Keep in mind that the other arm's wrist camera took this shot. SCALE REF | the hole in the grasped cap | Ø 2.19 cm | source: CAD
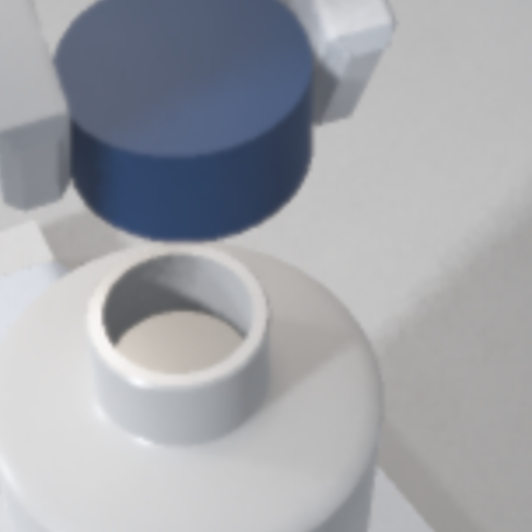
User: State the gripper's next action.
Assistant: Move the grasped cap 2.2 mm left and 7.5 mm to the near side. Then push it straight on.
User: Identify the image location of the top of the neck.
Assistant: (177, 312)
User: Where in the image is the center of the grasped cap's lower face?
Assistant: (189, 150)
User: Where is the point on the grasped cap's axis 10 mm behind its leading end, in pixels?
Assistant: (183, 80)
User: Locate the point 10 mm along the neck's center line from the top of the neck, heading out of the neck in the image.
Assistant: (173, 252)
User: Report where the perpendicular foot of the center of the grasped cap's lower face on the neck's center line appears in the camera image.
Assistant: (170, 206)
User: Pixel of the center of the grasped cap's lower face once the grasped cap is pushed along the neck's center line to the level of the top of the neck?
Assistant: (194, 257)
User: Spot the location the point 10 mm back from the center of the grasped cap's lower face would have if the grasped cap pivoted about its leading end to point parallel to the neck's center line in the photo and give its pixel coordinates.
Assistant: (186, 79)
